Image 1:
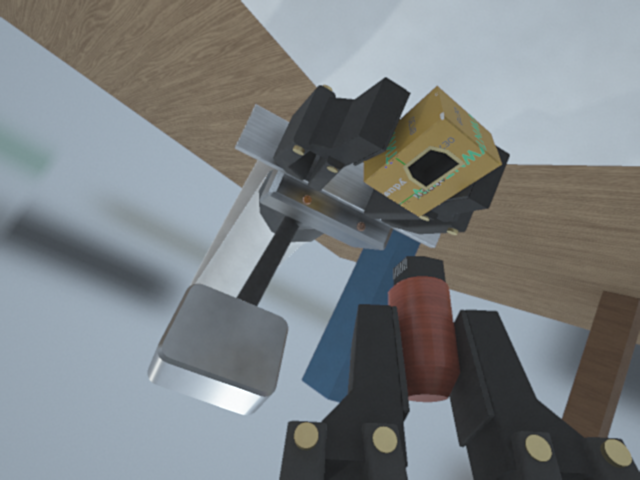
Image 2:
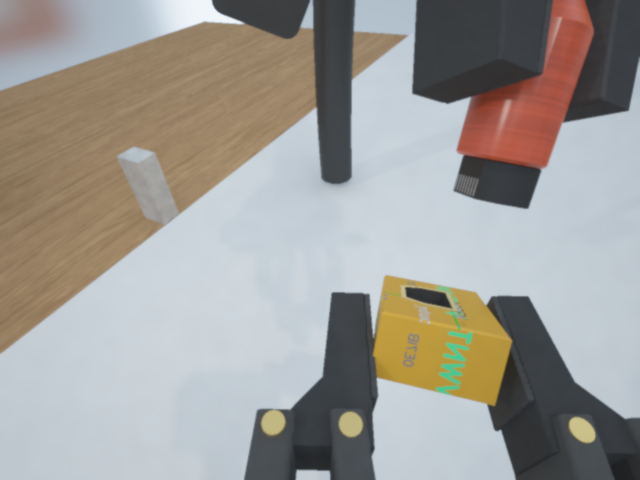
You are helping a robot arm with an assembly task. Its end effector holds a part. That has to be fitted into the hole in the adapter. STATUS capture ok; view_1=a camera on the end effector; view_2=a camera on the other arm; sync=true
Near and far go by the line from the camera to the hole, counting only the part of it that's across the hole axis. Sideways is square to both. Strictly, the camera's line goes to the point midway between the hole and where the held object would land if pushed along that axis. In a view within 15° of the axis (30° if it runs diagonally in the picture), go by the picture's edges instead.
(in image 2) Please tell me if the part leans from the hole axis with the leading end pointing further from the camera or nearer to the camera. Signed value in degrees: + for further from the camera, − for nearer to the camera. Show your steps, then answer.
If it were straight, the part would be seen about 89° from end-on
It's seen about 85° from end-on
Its rear end leans 89 - 85 = 4° nearer to the camera, so its leading end points further from the camera
Answer: 4
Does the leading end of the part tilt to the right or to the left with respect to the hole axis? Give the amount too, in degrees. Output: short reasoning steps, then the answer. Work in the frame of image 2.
Leading end at (485, 199)
20 mm back along its center line: (516, 100)
If it were straight, that would be at (508, 101)
The difference has a component of 7.1 px to the right
At about 5.48 px/mm, that's 7.1 / 5.48 = 1.3 mm
Its rear end leans asin(1.3 / 20) = 4° that way, so its leading end points to the left
Answer: 4 degrees left
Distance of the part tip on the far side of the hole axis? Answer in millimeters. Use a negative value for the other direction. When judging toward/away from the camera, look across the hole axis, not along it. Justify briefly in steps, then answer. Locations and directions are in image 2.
Image 2: leading end at (485, 199), hole at (426, 296)
Image 1: leading end at (415, 265), hole at (430, 167)
Let g be the gap along the axis, d the offset away from image 2's camera, and s the offset to the right in image 2
s ≈ 8.2 mm
In image 2 it looks 22.9 mm out along the axis: 0.96 g + 0.28 d - 0.01 s = 22.9
In image 1 it looks -9.2 mm across the axis (right is positive): 0.93 d + 0.38 s = -9.2
Solving: g = 27.8 mm, d = -13.2 mm
Answer: -13.2
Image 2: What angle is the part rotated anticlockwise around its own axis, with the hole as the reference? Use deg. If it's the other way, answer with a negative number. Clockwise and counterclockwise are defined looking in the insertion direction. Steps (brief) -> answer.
Across its leading end, its midline runs from (462, 195) to (508, 203)
Matched to the hole, that would run from (459, 193) to (512, 204)
So it's rolled about 19° anticlockwise
Answer: 19
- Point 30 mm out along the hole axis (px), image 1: (443, 242)
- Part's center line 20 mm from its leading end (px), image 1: (420, 329)
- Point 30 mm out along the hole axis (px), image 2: (450, 184)
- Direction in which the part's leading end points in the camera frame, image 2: [-0.18, 0.94, 0.27]
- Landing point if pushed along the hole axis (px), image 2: (457, 320)
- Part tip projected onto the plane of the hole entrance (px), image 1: (408, 199)
